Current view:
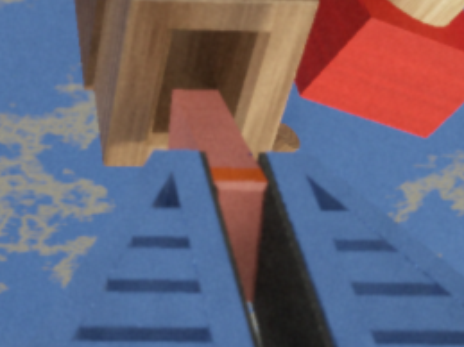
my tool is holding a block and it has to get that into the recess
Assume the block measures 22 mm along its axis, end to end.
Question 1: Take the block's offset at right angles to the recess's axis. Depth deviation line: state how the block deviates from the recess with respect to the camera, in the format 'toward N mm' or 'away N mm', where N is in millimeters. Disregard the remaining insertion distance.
away 2.9 mm

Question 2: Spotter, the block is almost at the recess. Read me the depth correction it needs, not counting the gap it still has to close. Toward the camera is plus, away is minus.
+2.9 mm

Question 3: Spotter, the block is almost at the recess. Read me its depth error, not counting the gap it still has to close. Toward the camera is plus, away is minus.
-2.9 mm

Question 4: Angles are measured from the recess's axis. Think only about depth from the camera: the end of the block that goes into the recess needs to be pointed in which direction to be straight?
Toward the camera

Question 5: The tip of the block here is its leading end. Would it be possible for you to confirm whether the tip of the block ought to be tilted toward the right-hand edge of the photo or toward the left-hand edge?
It ought to be tilted toward the right-hand edge.

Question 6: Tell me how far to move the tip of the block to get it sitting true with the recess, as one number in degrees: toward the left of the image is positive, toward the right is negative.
-6°

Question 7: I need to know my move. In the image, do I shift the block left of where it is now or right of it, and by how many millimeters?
Right of it, 3.5 mm

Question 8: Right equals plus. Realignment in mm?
3.5 mm
